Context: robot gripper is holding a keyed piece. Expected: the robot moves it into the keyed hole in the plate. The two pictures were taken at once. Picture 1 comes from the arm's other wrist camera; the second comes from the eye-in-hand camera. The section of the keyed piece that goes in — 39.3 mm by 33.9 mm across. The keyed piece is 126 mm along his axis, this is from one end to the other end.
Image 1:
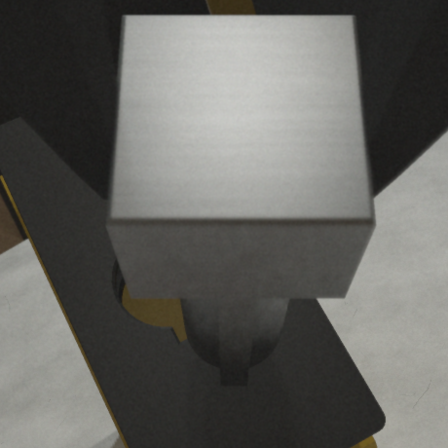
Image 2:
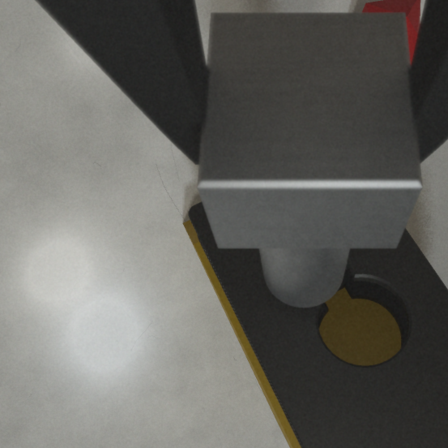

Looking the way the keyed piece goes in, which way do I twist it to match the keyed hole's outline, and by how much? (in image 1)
Counterclockwise, 28°

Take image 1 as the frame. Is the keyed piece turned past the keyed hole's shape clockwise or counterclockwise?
clockwise

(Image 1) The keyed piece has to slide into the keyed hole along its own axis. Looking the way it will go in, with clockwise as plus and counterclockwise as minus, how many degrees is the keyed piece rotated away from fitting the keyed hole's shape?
+28°

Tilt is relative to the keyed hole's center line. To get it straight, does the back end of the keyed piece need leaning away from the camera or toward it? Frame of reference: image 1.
Toward the camera

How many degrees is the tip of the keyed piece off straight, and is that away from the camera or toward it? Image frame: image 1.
4°, toward the camera

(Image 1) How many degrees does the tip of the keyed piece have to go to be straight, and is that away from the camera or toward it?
4°, away from the camera

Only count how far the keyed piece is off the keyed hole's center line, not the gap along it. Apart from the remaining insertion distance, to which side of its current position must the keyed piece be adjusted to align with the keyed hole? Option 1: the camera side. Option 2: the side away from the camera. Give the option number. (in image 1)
2

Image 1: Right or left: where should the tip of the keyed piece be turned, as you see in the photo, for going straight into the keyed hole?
left

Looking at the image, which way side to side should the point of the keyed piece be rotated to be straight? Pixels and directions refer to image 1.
Left

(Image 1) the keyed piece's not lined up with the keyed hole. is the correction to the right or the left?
to the left
